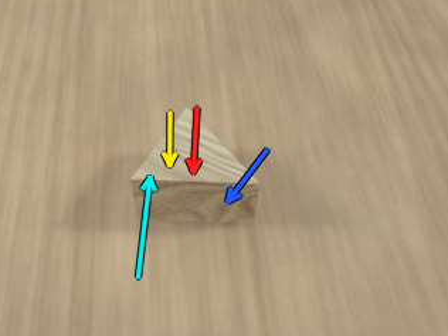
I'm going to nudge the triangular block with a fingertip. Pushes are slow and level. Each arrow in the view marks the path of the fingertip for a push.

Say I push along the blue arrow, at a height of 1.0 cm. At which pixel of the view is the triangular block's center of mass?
[191, 176]

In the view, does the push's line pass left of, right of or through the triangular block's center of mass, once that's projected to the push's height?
Right of it

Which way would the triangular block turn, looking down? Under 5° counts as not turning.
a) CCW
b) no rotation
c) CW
c
